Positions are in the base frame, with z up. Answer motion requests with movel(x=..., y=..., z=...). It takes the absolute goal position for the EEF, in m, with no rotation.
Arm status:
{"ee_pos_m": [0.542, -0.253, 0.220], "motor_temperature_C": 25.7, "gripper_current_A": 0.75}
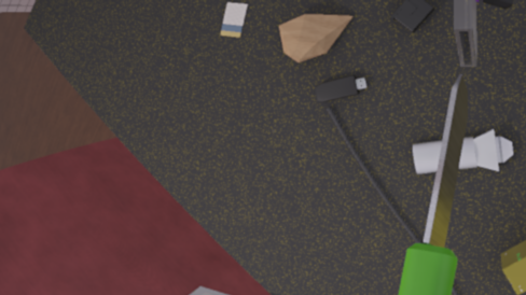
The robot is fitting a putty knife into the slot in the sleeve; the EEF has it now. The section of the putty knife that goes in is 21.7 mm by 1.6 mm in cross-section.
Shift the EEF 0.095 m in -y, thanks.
movel(x=0.542, y=-0.348, z=0.220)
